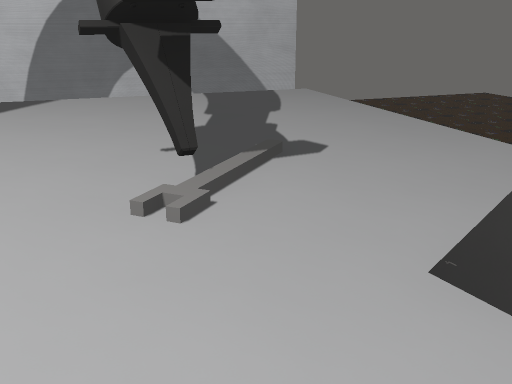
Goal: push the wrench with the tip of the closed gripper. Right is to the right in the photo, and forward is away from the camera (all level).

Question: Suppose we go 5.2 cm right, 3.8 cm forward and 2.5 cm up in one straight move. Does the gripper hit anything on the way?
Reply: No
